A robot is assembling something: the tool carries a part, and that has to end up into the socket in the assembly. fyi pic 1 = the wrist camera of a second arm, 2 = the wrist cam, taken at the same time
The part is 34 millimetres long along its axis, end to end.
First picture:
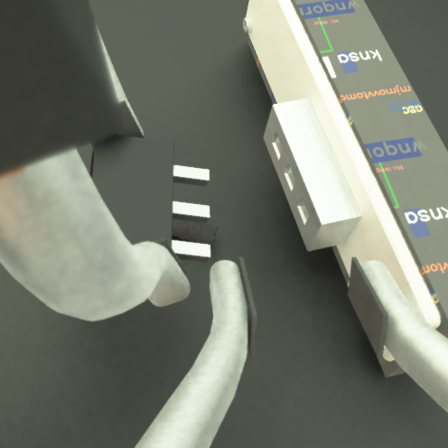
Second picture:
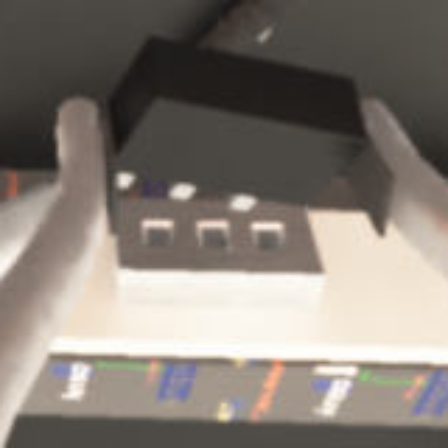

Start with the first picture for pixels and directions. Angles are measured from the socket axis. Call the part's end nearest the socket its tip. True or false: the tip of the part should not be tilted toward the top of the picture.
False
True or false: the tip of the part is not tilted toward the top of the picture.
True
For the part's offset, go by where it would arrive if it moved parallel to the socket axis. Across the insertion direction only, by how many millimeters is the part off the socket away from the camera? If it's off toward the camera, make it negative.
-19 mm
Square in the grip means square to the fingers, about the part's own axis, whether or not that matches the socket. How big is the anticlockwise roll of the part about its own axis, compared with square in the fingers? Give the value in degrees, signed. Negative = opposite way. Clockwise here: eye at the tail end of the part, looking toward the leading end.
-2
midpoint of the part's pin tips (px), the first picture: (208, 214)
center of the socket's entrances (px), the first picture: (289, 177)
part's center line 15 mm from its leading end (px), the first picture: (155, 208)
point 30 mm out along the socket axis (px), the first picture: (197, 195)
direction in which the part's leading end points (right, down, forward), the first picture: [0.99, 0.13, 0.10]
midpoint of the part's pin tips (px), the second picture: (176, 189)
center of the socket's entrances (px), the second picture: (214, 235)
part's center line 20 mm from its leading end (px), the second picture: (222, 132)
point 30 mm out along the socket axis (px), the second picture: (234, 140)
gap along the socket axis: 32 mm
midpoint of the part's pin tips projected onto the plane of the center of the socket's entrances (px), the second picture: (159, 290)
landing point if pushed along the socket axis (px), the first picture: (315, 192)
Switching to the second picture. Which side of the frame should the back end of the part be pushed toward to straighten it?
Left
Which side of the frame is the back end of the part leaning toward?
Right
